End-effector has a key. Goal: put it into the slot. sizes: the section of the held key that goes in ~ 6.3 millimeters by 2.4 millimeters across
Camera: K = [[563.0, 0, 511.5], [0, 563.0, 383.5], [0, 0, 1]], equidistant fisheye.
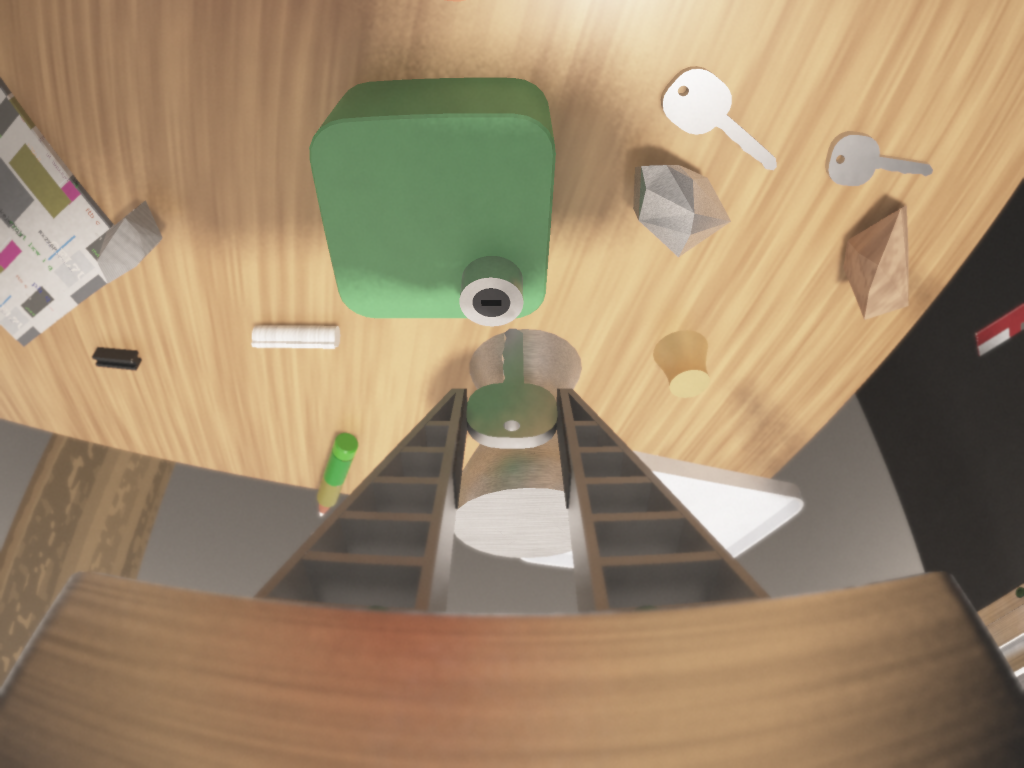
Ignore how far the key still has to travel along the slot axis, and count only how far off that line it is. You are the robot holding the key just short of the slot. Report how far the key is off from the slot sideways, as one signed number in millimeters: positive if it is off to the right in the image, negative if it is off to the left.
+7.0 mm
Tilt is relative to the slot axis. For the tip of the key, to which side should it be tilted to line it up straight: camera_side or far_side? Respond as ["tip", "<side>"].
["tip", "camera_side"]
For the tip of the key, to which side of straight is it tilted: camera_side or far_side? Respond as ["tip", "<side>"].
["tip", "far_side"]
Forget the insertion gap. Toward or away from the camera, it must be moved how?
Toward the camera
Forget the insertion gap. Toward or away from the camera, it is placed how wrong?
Too far away from the camera
